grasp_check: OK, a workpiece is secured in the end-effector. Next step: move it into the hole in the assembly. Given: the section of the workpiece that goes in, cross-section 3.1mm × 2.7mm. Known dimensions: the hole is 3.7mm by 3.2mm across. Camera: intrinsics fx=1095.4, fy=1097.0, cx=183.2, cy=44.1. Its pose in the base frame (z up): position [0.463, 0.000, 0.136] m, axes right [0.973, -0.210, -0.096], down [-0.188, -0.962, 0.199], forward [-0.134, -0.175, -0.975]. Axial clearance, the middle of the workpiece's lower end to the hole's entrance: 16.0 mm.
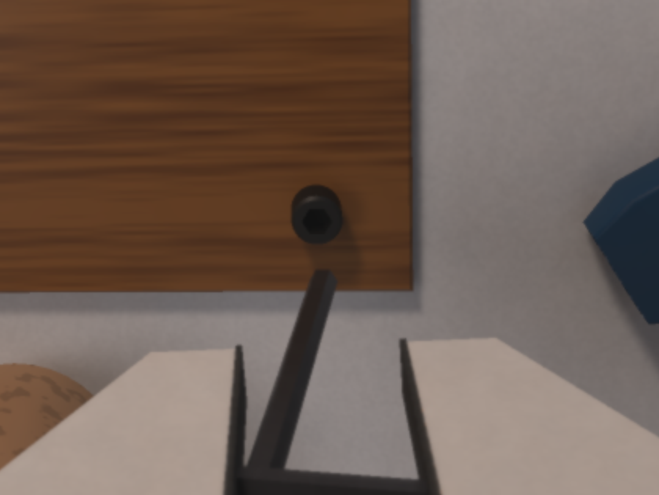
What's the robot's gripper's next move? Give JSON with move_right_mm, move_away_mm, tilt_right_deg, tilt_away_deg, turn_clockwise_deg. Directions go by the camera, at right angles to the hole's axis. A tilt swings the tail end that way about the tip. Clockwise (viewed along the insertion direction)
{"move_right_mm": -0.3, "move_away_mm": -0.7, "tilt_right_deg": 10, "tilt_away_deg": -2, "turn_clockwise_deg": 2}

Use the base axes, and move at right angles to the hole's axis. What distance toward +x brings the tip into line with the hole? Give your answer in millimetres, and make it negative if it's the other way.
0

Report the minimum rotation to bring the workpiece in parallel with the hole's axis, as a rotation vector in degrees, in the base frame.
[-1, 10, 0]

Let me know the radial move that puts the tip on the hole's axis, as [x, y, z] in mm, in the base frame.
[-0.2, 0.8, 0.0]

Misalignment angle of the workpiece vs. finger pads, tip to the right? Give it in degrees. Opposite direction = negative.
10

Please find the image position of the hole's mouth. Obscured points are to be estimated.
x=317, y=221

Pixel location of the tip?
x=323, y=280

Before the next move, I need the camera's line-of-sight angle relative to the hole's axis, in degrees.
21

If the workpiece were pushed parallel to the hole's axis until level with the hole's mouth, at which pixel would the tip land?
x=320, y=226

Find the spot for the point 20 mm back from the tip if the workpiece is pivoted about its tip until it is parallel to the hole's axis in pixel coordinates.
x=330, y=369

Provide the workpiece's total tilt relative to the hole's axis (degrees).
10
